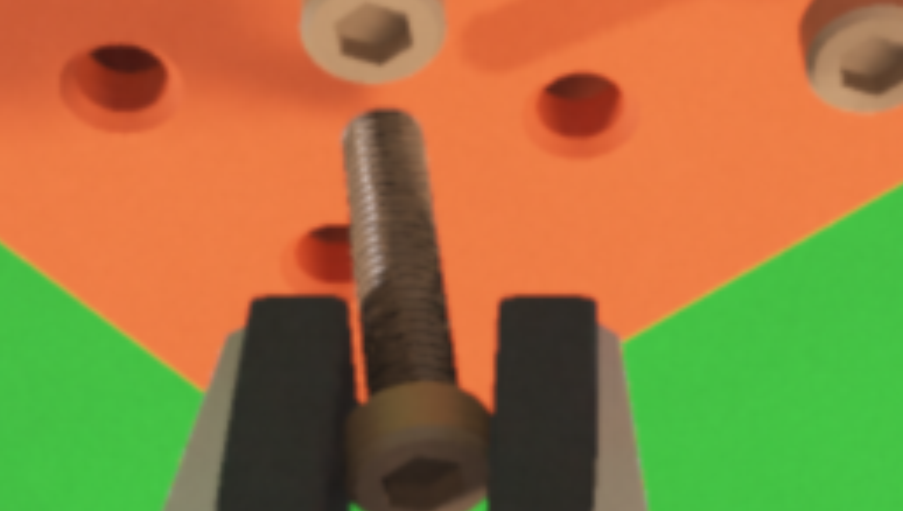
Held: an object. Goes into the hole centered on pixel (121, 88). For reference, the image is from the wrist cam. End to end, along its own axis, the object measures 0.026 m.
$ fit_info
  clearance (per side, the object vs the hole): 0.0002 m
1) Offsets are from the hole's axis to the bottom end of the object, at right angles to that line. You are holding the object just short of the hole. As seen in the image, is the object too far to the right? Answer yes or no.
Yes
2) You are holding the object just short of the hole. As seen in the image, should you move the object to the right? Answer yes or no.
No
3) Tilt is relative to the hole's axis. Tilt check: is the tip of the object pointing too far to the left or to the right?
left
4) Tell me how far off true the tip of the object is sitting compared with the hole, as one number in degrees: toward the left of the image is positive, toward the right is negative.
5°
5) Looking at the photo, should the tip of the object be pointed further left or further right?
It should be pointed further right.
